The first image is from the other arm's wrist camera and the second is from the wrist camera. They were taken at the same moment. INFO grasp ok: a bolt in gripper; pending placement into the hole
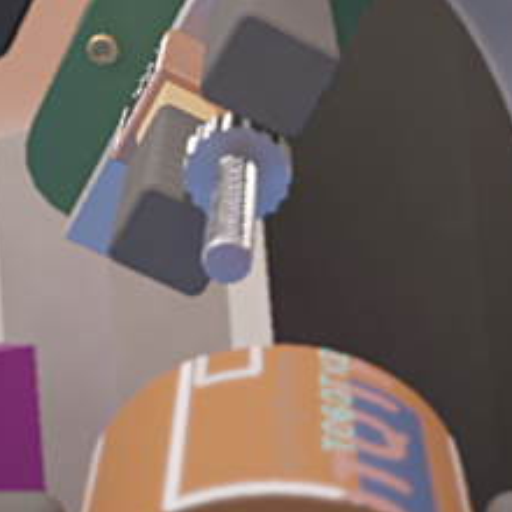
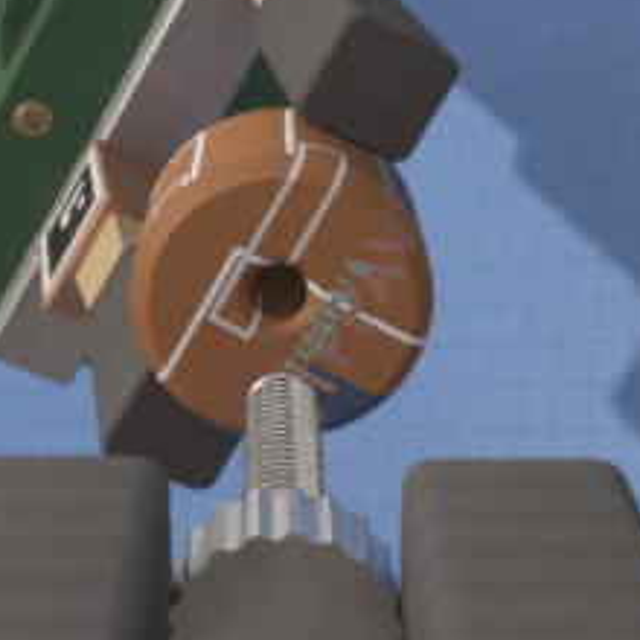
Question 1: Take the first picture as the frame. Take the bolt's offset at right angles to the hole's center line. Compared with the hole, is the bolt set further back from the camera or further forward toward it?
Further forward
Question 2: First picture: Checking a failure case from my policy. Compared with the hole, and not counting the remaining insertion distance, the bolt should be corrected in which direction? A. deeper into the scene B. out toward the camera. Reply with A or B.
A
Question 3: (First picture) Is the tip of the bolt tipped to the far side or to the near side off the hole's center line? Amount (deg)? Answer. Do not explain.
1 degree to the near side
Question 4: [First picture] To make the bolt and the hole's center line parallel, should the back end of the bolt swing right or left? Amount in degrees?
1 degree left
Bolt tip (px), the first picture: (227, 262)
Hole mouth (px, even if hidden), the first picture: (265, 479)
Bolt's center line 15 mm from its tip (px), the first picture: (234, 194)
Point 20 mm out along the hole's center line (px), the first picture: (267, 328)
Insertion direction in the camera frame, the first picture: [0.00, 0.41, -0.91]
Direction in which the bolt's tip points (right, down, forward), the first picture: [-0.01, 0.39, -0.92]
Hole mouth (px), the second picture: (278, 295)
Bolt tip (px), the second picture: (282, 405)
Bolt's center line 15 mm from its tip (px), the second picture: (283, 535)
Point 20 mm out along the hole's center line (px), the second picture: (278, 403)
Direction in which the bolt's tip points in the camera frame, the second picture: [0.02, -0.21, 0.98]
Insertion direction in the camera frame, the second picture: [0.02, -0.19, 0.98]
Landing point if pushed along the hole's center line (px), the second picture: (282, 249)
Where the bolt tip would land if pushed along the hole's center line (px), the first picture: (211, 460)
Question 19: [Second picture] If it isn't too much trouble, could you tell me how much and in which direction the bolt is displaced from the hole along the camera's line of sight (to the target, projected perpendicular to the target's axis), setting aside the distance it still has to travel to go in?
4.2 mm toward the camera
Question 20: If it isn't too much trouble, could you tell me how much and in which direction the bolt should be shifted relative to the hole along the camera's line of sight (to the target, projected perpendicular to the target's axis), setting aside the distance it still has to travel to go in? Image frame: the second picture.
4.2 mm away from the camera
